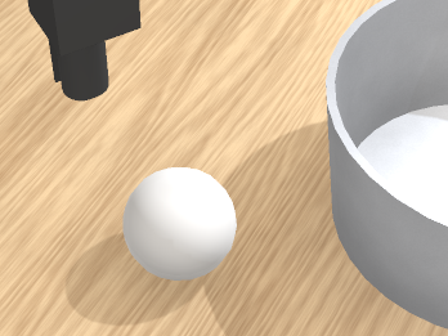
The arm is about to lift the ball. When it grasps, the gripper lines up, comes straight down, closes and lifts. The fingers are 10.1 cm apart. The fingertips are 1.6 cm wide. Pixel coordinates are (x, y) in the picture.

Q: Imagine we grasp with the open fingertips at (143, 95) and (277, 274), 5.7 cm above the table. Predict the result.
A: The fingers miss it, and close on air.
